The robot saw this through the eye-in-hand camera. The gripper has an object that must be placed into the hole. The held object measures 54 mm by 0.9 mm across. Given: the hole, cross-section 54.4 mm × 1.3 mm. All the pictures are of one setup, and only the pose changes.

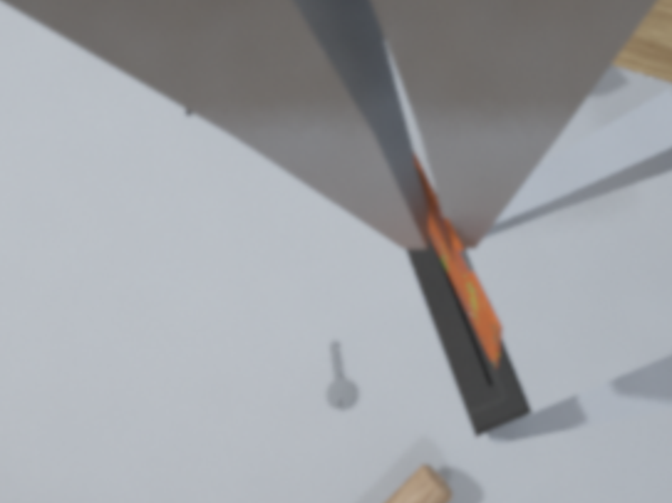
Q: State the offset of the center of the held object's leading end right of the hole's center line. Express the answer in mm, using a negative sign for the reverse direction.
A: -0.8

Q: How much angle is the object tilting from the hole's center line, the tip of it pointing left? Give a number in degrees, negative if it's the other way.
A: -1
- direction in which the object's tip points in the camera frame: [0.02, 0.28, 0.96]

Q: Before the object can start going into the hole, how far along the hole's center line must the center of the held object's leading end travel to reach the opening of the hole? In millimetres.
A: Can't tell exactly when looking along the axis: roughly 9 to 30 mm. A look from the side would settle it.

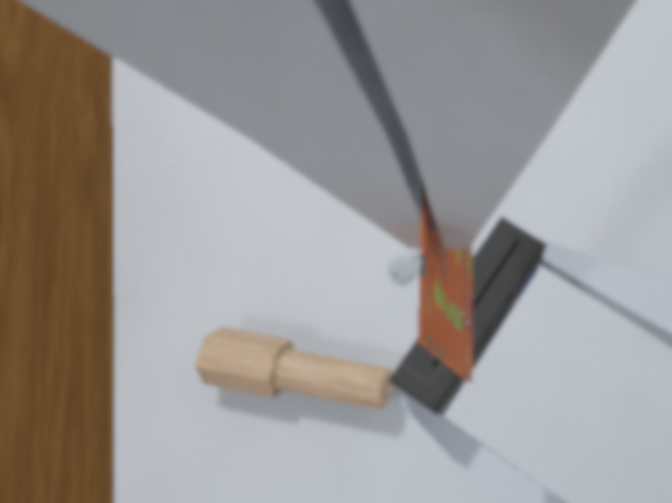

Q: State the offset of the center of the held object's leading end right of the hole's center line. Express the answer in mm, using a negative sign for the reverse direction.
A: -1.5

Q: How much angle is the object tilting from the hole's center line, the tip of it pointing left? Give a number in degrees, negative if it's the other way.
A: -4
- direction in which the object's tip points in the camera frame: [0.08, 0.31, 0.95]

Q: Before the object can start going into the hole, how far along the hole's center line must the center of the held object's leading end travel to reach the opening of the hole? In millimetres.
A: Can't tell exactly when looking along the axis: roughly 14 to 36 mm. A look from the side would settle it.

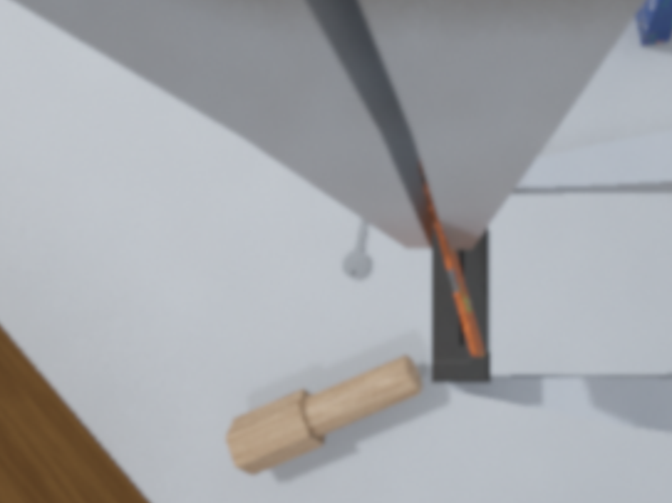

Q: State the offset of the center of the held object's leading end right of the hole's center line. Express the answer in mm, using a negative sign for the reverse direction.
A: 0.2

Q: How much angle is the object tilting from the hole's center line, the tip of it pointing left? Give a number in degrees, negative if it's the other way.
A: 0
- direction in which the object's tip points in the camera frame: [0.02, 0.20, 0.98]

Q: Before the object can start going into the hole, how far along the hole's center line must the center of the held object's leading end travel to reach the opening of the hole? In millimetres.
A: Can't tell exactly when looking along the axis: roughly 6 to 28 mm. A look from the side would settle it.

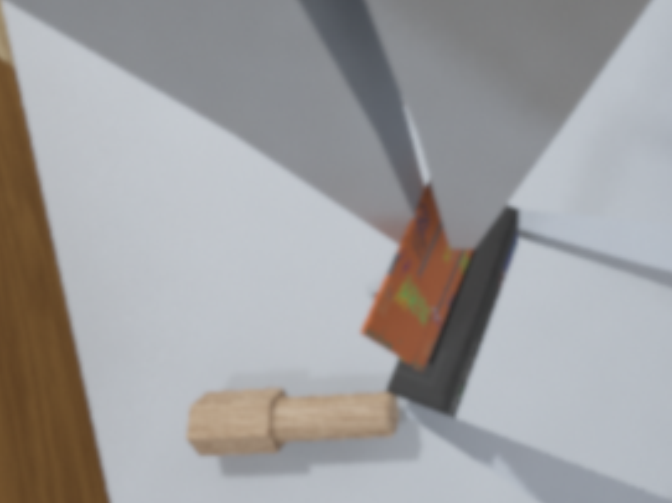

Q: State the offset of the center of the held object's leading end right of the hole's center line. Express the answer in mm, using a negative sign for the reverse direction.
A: -1.1

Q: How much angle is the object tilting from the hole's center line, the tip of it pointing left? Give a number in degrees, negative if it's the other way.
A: 1
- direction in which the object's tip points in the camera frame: [0.02, 0.28, 0.96]

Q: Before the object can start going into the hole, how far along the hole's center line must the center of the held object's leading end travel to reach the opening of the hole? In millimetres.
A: Can't tell exactly when looking along the axis: roughly 0 to 17 mm. A look from the side would settle it.

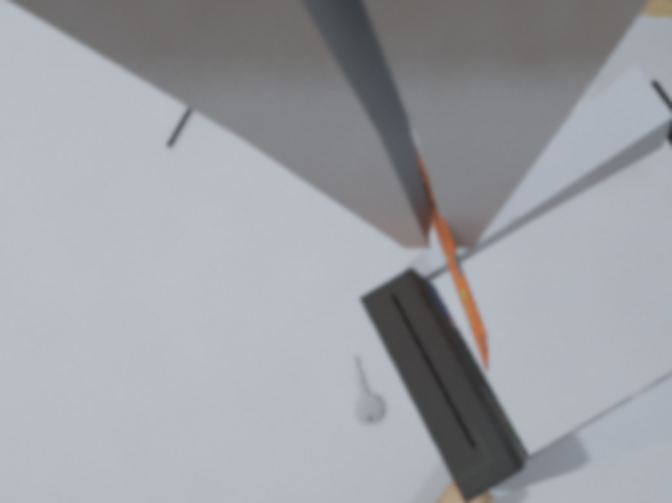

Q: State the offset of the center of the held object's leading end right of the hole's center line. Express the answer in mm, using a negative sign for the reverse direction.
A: 8.6

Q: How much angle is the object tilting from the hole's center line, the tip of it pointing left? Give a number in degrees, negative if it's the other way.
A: 6
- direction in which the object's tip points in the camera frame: [0.02, 0.28, 0.96]

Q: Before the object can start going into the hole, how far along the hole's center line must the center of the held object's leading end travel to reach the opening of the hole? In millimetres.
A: Can't tell exactly when looking along the axis: roughly 0 to 14 mm. A look from the side would settle it.

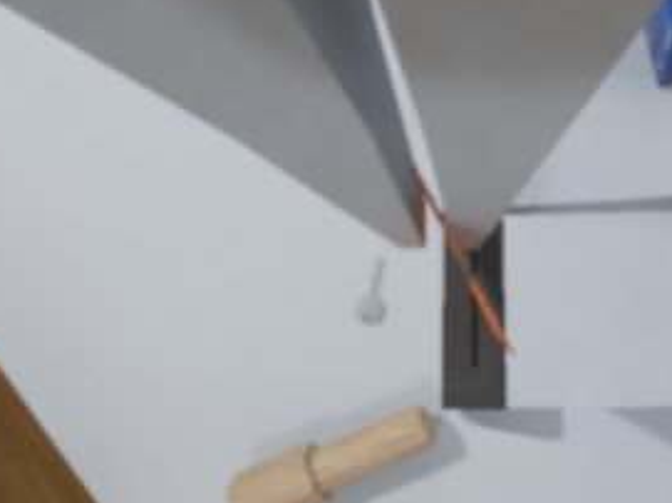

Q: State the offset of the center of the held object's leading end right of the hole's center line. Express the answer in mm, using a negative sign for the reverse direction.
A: 0.2

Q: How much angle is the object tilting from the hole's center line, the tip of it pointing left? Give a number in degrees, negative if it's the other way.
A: -2
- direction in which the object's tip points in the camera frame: [0.08, 0.23, 0.97]

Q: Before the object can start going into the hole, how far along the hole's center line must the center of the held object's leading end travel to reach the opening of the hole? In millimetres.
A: Can't tell exactly when looking along the axis: roughly 0 to 14 mm. A look from the side would settle it.

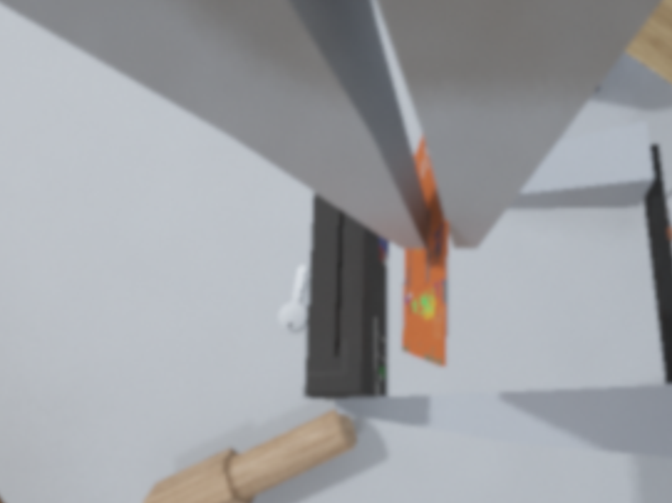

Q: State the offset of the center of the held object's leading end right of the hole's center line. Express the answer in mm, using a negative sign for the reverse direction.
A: 24.3

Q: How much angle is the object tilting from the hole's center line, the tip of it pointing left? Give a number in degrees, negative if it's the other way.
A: 13
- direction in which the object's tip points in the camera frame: [-0.21, 0.15, 0.97]

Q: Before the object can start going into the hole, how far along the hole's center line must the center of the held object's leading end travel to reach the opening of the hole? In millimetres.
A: Can't tell exactly from this far: roughly 2 to 24 mm. A closer look would settle it.
